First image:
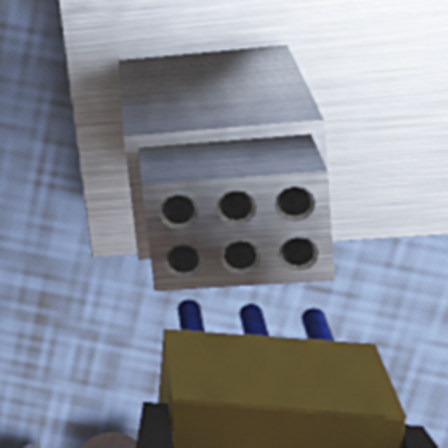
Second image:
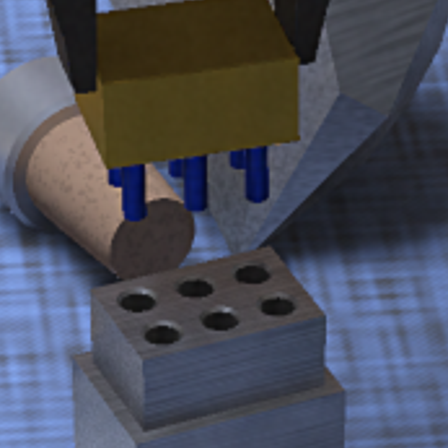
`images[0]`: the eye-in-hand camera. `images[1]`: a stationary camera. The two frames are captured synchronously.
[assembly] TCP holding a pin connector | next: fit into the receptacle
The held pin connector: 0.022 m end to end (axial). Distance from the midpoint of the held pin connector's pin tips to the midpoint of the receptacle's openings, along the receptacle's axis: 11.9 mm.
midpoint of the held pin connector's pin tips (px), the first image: (248, 339)
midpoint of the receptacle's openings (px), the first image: (238, 232)
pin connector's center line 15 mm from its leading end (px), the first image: (268, 423)
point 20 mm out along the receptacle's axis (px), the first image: (261, 324)
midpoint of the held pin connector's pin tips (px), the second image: (188, 188)
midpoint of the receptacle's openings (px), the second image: (207, 302)
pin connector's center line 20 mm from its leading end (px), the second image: (184, 52)
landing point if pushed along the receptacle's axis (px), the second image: (189, 267)
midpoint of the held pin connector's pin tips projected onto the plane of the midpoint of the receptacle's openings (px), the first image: (235, 284)
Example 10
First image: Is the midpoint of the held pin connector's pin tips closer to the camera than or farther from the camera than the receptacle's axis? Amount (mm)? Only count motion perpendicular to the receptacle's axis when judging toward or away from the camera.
farther, 8.2 mm
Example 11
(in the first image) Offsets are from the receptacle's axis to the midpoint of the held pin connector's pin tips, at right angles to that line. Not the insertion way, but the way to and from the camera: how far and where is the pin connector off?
8.2 mm too far from the camera
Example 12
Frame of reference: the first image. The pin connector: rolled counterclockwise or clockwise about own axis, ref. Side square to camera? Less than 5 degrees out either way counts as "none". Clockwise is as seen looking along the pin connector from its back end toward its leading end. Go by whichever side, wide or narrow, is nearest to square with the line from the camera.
clockwise
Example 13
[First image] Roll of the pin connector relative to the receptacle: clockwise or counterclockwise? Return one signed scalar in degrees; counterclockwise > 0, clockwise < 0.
-9
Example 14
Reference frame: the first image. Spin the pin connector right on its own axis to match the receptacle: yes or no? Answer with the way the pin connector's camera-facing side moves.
no
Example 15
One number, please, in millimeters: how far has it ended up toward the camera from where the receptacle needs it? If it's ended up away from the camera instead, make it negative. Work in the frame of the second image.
-8.1 mm
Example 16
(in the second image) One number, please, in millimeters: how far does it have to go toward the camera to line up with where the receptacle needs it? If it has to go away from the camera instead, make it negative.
+8.1 mm
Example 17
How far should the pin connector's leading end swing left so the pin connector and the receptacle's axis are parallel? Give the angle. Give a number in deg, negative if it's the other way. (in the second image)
1
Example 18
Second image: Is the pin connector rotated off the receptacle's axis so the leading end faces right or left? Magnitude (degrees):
right, 1 degree
